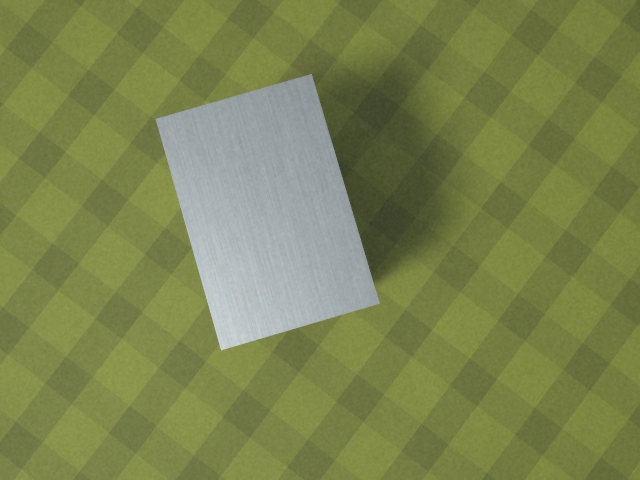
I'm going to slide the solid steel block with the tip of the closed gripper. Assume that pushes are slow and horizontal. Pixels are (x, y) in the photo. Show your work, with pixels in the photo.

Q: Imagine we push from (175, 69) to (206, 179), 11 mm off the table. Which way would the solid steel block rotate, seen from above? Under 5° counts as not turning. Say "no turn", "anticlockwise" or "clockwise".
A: Center of mass: (275, 220)
Looking along the push, its line passes 20 mm right of the center of mass.
Pushing on the right turns it counterclockwise.
Answer: anticlockwise
